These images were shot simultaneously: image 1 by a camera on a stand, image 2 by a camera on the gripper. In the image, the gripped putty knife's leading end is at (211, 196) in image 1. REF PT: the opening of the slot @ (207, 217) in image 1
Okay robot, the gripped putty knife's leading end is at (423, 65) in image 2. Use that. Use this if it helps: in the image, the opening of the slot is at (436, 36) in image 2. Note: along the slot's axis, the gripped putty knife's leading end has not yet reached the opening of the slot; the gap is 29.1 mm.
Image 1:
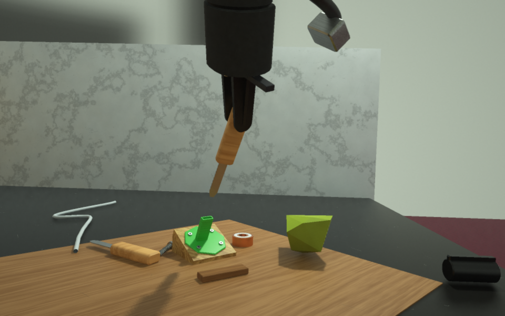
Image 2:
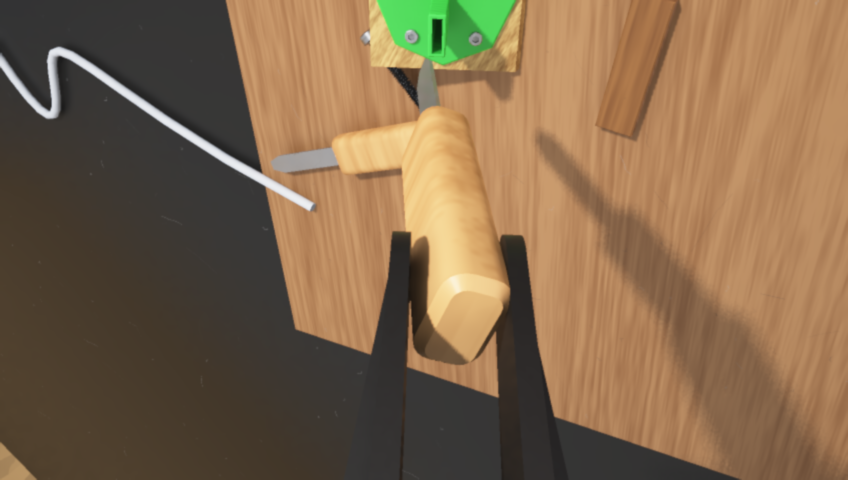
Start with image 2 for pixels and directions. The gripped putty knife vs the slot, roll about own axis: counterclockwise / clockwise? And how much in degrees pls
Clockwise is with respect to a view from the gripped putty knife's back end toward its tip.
clockwise, 20 deg
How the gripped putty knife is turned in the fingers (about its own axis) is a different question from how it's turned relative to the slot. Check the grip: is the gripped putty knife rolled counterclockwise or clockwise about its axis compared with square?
clockwise
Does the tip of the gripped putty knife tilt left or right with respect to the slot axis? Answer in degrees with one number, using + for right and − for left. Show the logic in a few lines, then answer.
Tip at (423, 65)
50 mm back along its center line: (434, 137)
If it were straight, that would be at (410, 133)
The difference has a component of 24.2 px right
At about 3.87 px/mm, that's 24.2 / 3.87 = 6.3 mm
Its back end leans asin(6.3 / 50) = 7° that way, so its tip points left
=> -7
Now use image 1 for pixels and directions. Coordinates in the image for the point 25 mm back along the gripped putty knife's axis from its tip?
(217, 180)
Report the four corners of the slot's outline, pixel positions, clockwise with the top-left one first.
(202, 217), (211, 216), (212, 218), (203, 219)
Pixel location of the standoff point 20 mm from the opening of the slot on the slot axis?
(211, 204)
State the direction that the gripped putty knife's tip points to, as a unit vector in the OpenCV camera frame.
[-0.33, 0.82, 0.47]
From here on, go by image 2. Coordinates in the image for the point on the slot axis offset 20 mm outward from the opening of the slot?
(433, 55)
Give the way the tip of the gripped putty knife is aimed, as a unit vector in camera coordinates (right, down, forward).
[-0.06, -0.57, 0.82]
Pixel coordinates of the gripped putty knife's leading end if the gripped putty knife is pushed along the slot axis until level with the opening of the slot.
(428, 36)
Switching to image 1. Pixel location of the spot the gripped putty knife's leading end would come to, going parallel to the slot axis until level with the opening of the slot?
(206, 216)
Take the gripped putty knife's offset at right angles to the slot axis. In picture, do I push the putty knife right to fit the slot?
Yes
